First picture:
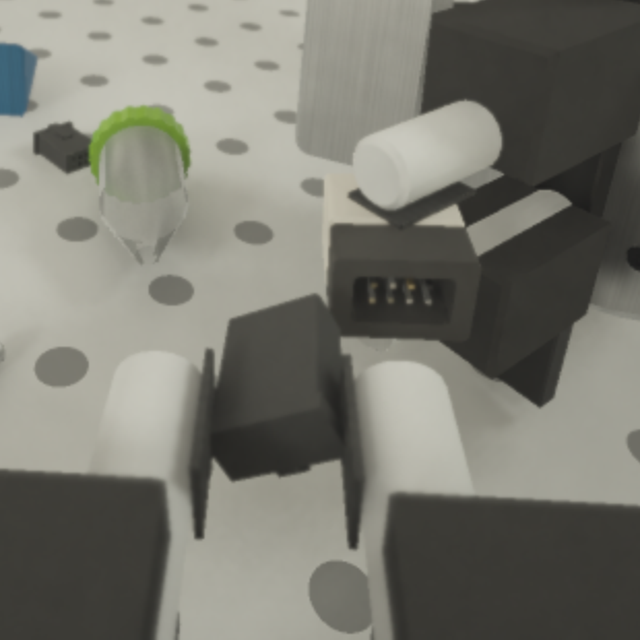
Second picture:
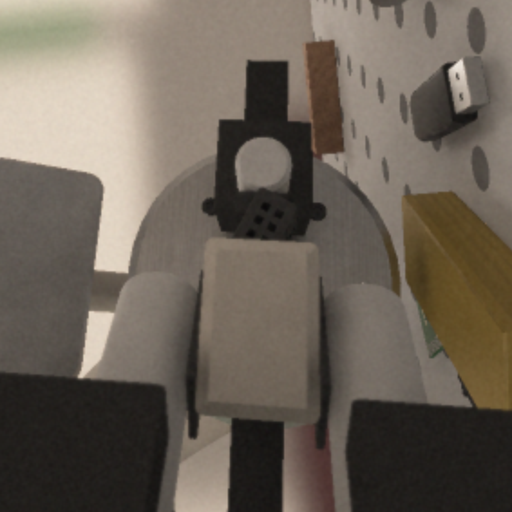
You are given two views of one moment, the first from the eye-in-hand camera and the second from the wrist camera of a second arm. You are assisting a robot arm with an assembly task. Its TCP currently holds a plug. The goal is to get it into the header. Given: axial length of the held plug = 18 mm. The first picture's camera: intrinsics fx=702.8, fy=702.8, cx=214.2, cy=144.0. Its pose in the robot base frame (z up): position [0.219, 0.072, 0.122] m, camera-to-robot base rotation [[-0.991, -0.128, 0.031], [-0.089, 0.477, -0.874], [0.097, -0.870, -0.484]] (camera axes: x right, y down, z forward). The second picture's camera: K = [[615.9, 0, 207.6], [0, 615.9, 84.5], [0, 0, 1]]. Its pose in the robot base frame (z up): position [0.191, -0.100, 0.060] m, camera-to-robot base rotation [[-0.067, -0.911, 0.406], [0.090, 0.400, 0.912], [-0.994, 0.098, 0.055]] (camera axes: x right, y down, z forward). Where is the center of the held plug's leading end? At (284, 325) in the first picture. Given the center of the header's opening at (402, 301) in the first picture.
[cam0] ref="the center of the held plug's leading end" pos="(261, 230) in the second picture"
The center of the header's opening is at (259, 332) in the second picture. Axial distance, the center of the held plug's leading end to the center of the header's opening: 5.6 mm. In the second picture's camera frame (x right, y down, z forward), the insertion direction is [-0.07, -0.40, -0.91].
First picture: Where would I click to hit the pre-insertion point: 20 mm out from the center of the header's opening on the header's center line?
(429, 422)
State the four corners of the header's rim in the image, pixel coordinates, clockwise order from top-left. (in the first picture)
(354, 276), (457, 279), (450, 325), (350, 321)
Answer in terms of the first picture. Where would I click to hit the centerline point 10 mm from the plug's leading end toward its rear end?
(278, 386)
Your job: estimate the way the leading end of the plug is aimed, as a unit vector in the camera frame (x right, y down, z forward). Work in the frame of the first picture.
[0.15, -0.49, 0.86]
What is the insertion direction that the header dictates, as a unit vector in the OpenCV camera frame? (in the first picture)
[0.09, -0.46, 0.88]
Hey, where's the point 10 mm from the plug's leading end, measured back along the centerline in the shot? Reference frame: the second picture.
(263, 237)
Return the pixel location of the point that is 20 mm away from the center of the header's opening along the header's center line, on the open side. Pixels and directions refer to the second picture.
(259, 336)
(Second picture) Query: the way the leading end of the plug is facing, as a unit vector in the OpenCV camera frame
[-0.11, -0.34, -0.93]
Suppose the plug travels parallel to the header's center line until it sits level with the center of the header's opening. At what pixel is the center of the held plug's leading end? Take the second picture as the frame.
(261, 223)
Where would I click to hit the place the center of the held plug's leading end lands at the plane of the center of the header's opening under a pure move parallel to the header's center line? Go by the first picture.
(284, 296)
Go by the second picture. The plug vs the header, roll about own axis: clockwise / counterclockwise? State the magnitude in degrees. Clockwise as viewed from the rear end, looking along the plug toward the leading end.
counterclockwise, 27°
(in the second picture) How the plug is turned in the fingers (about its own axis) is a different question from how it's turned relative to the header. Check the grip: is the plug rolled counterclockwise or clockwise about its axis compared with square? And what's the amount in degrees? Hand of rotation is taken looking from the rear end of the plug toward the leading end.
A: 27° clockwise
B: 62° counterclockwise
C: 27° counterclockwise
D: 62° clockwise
C
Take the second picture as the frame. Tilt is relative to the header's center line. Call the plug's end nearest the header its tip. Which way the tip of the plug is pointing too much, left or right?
It points too much to the left.
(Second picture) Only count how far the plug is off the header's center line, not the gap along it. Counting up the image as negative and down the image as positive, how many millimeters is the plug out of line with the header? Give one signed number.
-15.8 mm
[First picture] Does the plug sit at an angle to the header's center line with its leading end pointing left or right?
right
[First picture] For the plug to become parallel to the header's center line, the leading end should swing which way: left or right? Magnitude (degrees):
left, 4°
